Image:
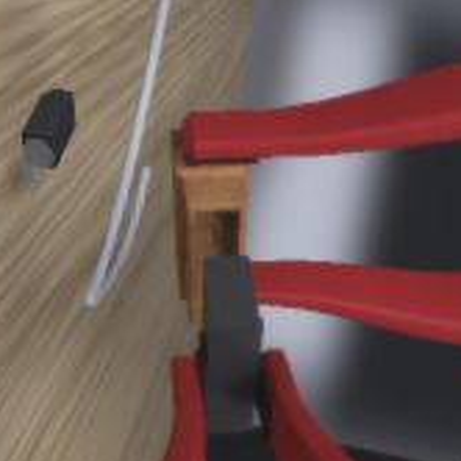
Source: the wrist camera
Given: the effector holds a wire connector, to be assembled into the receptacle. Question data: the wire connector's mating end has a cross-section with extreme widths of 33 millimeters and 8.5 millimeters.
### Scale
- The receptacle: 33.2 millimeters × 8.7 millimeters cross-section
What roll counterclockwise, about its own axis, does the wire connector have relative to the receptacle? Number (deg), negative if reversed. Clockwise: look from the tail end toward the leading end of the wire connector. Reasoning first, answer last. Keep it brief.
Across its leading end, its midline runs from [201, 314] to [244, 311]
Matched to the receptacle, that would run from [201, 314] to [244, 311]
So it's rolled about 0°
Answer: 0
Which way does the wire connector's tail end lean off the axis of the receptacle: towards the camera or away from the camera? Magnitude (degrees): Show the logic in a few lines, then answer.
If it were straight, the wire connector would be seen about 51° from end-on
It's seen about 51° from end-on
Its tail end leans 51 - 51 = 0°
Answer: 0°
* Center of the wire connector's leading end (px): [223, 312]
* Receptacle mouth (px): [216, 268]
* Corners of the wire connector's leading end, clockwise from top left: [201, 256], [248, 253], [240, 359], [201, 362]
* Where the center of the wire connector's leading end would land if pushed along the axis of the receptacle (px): [216, 268]
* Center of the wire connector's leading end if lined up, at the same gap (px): [223, 312]
